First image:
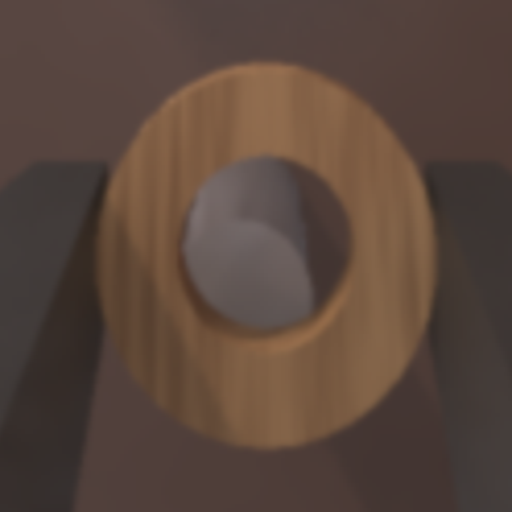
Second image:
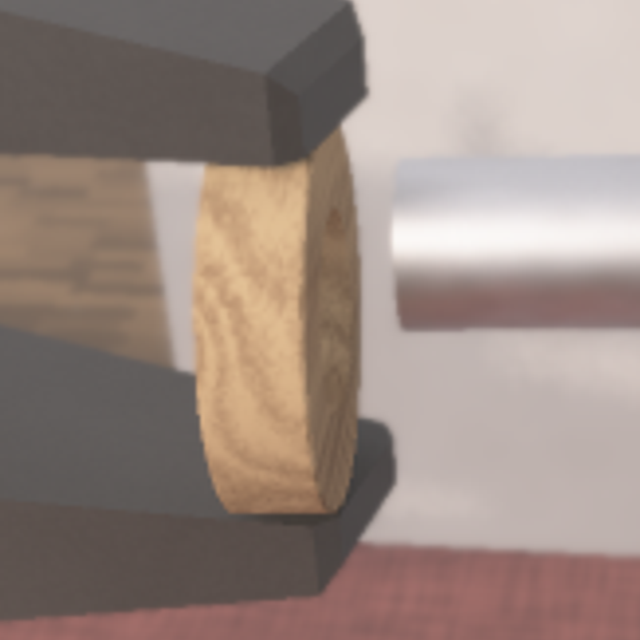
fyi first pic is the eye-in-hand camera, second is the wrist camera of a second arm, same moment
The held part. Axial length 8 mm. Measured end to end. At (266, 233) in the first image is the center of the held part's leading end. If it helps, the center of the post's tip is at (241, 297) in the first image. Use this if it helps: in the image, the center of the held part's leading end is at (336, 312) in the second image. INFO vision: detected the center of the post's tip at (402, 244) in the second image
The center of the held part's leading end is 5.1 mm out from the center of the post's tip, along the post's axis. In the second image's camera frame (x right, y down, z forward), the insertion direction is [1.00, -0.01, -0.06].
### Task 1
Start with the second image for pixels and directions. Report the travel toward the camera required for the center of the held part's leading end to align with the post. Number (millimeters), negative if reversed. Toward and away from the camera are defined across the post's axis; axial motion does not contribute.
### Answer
-5.1
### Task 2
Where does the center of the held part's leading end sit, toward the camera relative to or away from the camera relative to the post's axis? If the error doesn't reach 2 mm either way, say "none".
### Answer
toward
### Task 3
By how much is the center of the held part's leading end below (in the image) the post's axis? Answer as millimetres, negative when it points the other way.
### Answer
+5.8
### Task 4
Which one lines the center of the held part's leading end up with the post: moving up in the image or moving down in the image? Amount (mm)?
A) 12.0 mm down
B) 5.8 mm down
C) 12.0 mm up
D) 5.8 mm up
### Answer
D
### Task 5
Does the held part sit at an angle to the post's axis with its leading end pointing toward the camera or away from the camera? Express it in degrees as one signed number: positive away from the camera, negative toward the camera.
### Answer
0
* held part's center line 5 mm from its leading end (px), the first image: (266, 244)
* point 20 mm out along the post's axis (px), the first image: (237, 355)
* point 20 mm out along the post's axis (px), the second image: (177, 246)
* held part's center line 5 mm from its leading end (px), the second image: (277, 313)
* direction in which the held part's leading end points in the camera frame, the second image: [1.00, -0.01, -0.06]
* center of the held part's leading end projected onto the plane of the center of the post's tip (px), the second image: (396, 312)
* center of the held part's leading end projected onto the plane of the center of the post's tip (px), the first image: (266, 223)
